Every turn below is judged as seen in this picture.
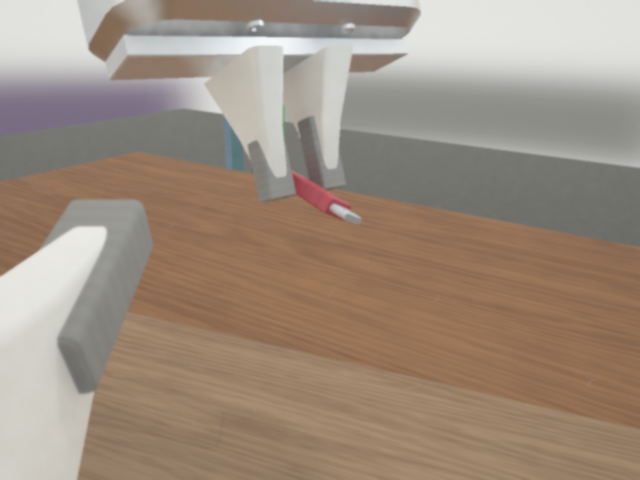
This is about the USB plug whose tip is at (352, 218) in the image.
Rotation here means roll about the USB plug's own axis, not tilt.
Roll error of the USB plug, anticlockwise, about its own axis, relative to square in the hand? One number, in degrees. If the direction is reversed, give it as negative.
-27
